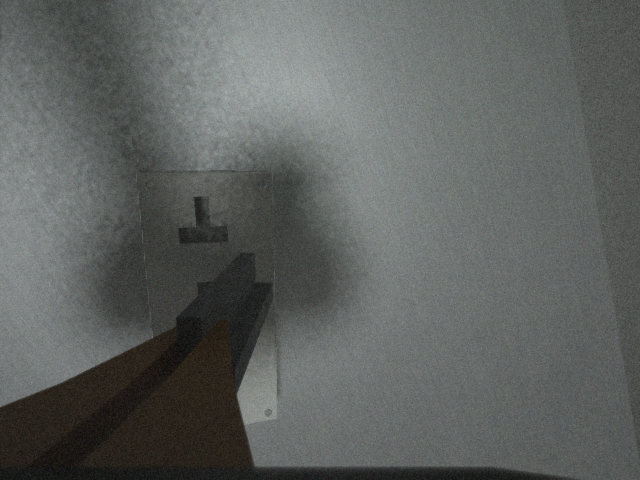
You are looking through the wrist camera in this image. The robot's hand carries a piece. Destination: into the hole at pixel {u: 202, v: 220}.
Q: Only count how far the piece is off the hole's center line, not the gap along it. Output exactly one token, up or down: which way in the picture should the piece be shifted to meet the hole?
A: up

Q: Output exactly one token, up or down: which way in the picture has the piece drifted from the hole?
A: down

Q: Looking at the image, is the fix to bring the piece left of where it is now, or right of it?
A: The fix is to bring it left.

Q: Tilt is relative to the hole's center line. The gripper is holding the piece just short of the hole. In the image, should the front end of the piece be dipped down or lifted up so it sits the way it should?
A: up

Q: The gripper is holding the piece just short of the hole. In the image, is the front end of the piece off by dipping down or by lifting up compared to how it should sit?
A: down

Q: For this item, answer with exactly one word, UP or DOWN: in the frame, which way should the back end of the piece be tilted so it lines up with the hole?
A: DOWN

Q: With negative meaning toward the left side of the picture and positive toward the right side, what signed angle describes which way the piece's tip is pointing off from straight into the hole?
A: +16°
